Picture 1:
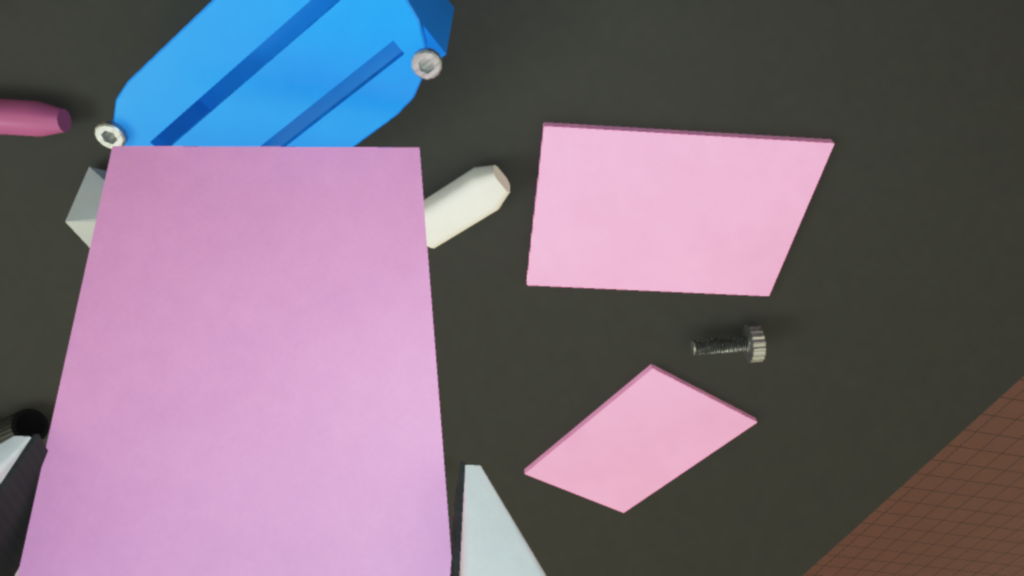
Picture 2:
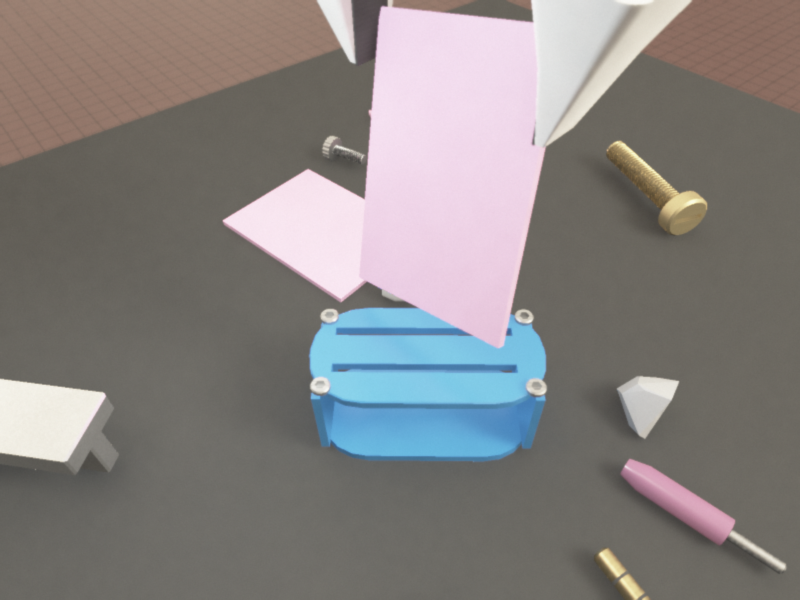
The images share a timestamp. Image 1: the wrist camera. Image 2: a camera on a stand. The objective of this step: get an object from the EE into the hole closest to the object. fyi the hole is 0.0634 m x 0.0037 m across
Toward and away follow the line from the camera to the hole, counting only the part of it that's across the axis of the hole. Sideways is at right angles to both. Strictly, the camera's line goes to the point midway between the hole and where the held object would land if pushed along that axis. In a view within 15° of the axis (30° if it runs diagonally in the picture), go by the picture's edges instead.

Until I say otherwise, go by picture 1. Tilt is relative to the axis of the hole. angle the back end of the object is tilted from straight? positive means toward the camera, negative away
-13°
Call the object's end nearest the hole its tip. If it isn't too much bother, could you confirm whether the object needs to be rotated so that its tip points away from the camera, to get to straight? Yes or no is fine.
Yes
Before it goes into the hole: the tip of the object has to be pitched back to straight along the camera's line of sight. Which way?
Away from the lens
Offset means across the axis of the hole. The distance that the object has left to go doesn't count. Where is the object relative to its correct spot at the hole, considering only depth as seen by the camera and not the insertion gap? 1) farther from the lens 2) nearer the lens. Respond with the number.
2
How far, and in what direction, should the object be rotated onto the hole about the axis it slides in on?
43 degrees counterclockwise
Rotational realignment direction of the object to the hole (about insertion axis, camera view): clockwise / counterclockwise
counterclockwise
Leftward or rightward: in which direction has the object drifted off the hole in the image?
Leftward
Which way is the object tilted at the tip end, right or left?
Left
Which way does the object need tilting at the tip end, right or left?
Right
